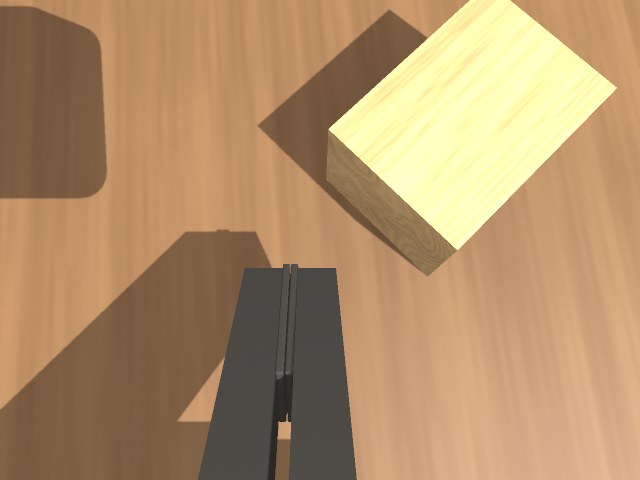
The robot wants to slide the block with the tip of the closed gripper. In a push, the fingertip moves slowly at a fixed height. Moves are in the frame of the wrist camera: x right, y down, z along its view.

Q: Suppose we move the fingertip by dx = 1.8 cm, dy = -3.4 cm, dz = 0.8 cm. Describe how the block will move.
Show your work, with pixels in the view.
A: The push goes from (291, 287) to (381, 118).
In the view, it goes mostly up.
The center of mass is at (456, 138). Projected to the push's height, it's at (468, 118).
The push's line passes left of the center of mass.
Pushing up, left of the center of mass, turns it clockwise.
Answer: It slides, and turns clockwise by about 20° (seen from above).

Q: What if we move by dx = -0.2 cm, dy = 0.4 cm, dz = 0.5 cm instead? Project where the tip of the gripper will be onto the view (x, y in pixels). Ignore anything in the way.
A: (285, 304)

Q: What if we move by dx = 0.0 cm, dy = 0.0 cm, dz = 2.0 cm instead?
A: (296, 280)
